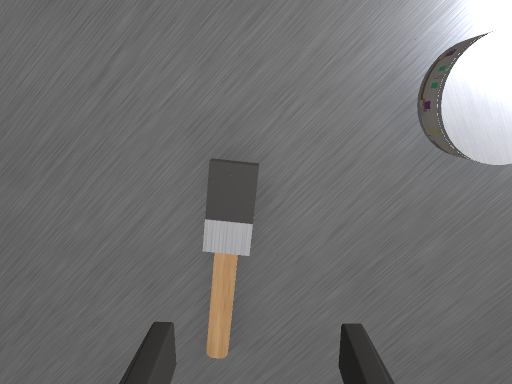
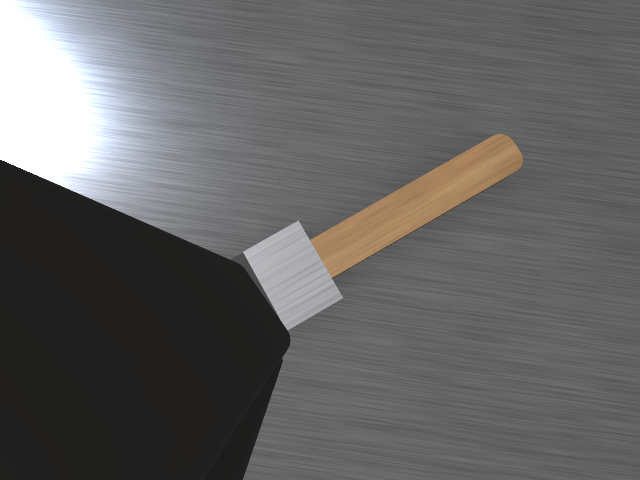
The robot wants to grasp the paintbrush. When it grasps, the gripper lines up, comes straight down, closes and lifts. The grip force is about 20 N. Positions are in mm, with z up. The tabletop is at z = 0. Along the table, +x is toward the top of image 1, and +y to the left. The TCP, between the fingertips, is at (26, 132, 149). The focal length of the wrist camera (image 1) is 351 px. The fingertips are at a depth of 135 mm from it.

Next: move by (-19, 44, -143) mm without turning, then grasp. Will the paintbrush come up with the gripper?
No.

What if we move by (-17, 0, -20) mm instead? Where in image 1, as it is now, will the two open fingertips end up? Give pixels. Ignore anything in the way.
(187, 347) and (327, 348)

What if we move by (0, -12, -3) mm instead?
(208, 338) and (369, 339)
